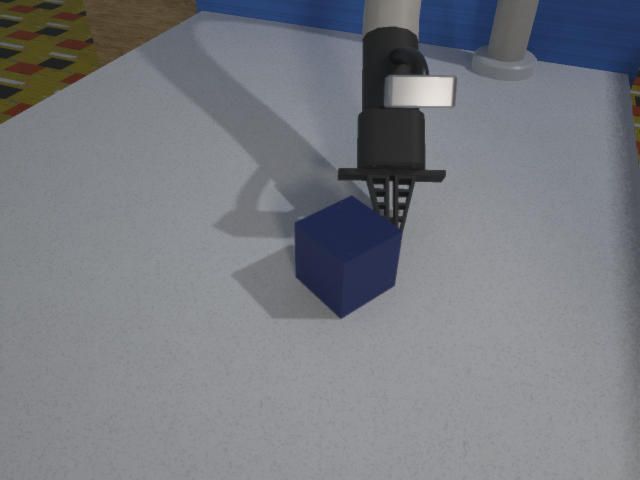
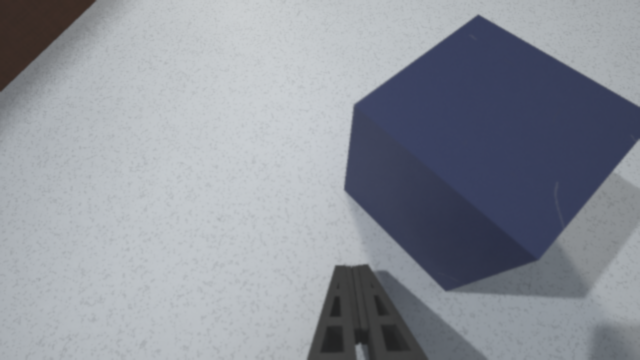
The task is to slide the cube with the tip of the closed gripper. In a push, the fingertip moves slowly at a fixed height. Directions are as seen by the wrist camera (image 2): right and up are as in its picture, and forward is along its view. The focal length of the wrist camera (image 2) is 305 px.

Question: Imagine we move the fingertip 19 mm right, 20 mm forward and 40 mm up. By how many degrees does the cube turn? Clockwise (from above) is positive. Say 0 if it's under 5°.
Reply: 22
